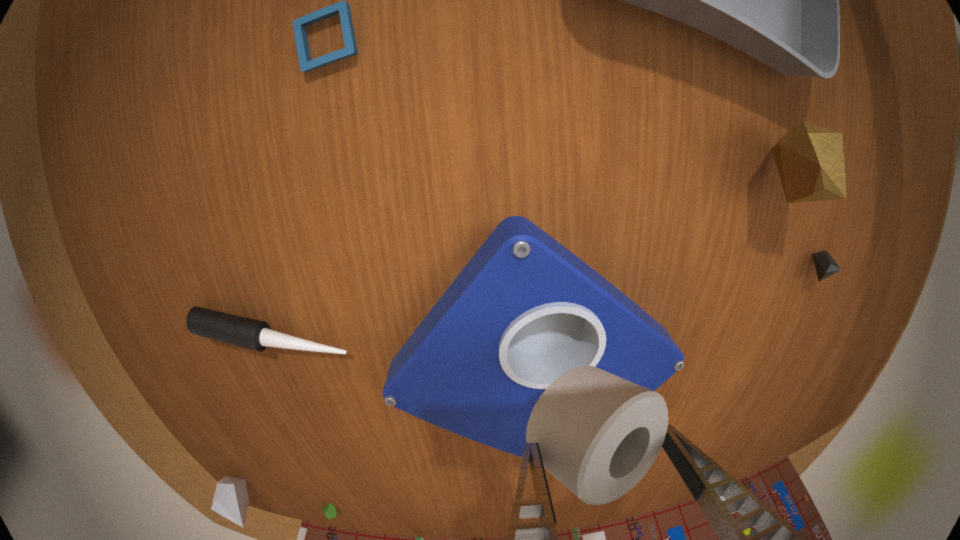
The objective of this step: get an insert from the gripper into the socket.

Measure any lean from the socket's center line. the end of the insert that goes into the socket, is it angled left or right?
left
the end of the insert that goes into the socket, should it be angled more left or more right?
right
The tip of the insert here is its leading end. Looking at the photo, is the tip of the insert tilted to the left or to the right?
To the left.
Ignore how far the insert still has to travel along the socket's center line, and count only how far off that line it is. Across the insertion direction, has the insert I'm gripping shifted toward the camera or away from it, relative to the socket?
It has shifted toward the camera.
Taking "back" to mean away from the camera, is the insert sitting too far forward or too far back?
too far forward
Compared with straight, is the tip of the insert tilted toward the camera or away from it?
The tip is tilted 13° away from the camera.
